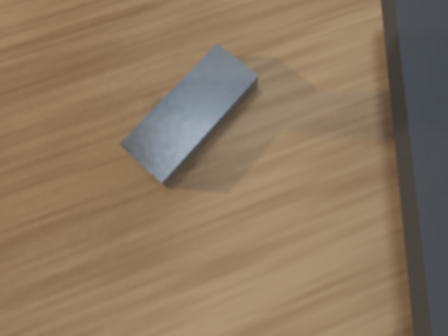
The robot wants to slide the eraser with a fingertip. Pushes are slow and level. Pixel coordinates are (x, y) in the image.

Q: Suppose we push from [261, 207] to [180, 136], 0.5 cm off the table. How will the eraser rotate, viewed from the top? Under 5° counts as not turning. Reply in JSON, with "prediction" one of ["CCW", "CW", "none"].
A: {"prediction": "CW"}
